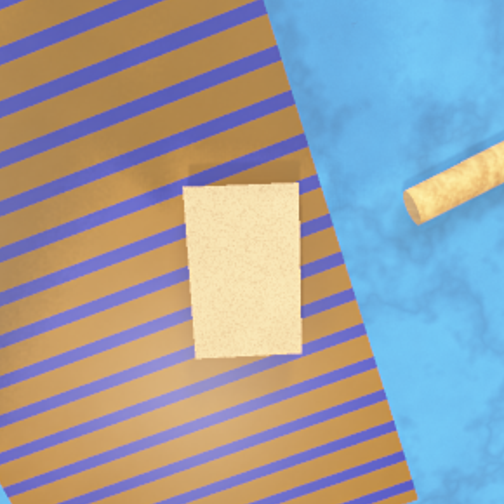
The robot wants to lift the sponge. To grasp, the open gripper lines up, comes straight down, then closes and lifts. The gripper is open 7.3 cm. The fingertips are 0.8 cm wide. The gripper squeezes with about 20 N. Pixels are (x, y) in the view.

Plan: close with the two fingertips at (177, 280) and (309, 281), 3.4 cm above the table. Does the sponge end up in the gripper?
No.
